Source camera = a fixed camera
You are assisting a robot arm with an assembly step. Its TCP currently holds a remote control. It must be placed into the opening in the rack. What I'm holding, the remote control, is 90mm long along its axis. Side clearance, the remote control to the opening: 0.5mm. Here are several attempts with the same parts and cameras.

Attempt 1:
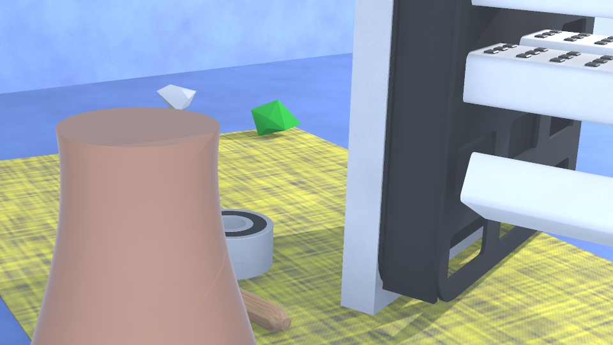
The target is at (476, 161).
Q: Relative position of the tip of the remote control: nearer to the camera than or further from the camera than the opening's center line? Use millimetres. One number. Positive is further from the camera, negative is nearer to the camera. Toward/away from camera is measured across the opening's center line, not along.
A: -20
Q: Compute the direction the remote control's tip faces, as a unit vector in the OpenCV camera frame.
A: [-0.86, -0.19, 0.48]

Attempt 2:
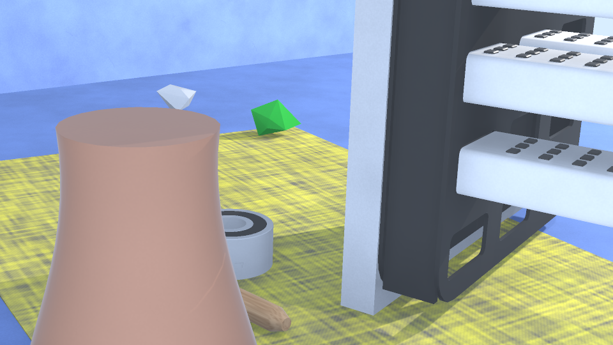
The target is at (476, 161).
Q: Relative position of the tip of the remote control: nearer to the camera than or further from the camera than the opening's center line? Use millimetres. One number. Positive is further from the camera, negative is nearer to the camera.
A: 0
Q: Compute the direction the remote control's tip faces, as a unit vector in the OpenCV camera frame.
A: [-0.83, -0.19, 0.52]

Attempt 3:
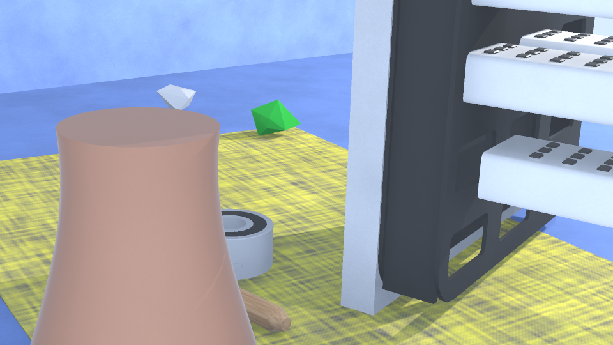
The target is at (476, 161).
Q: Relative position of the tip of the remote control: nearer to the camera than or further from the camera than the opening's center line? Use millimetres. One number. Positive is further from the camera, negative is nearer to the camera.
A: 0
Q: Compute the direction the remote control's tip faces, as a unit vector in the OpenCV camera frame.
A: [-0.83, -0.19, 0.52]

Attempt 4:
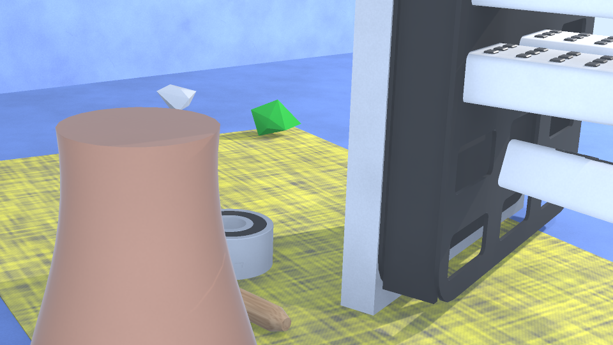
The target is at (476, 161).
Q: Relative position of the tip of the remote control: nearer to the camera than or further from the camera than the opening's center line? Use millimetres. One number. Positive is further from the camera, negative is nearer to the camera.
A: 2
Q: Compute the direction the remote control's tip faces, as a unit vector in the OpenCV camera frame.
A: [-0.62, -0.24, 0.74]

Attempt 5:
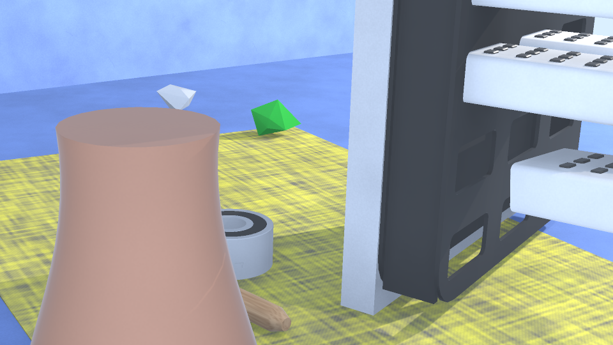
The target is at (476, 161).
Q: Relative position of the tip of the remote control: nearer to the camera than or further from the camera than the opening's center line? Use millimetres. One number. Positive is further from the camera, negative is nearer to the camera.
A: -3
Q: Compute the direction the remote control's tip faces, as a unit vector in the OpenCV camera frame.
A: [-0.66, -0.15, 0.73]

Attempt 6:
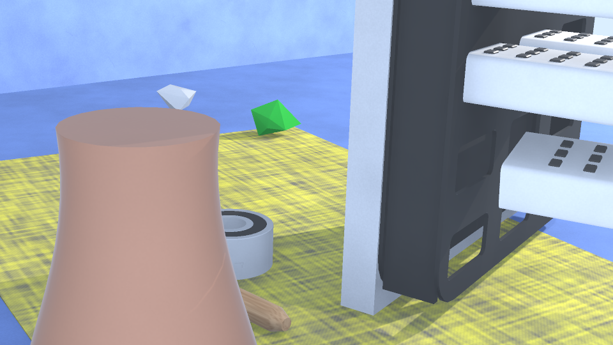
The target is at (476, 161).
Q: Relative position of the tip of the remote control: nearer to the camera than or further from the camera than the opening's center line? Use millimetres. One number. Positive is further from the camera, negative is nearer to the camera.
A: 0
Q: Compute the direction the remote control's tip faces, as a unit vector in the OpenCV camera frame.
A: [-0.89, -0.16, 0.43]

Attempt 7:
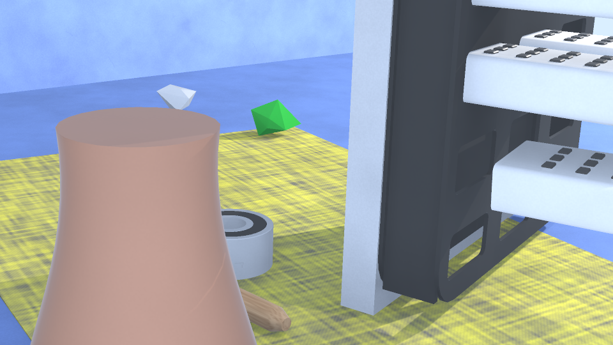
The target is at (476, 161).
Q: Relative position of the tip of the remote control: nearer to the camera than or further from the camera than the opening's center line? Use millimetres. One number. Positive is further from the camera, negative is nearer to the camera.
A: -3
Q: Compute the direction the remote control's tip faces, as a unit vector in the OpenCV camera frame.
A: [-0.84, -0.17, 0.52]

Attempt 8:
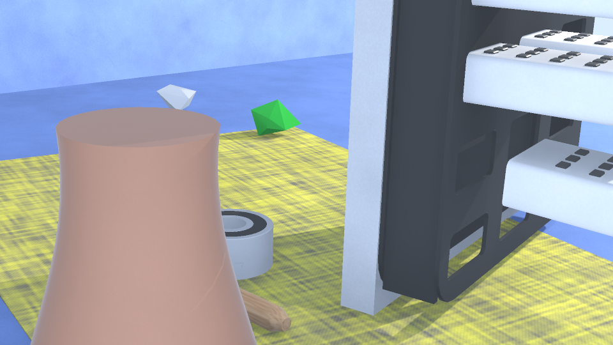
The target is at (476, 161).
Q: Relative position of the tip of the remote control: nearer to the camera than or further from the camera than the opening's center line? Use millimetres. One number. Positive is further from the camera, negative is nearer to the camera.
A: 0
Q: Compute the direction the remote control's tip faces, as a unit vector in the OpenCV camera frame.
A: [-0.80, -0.24, 0.55]
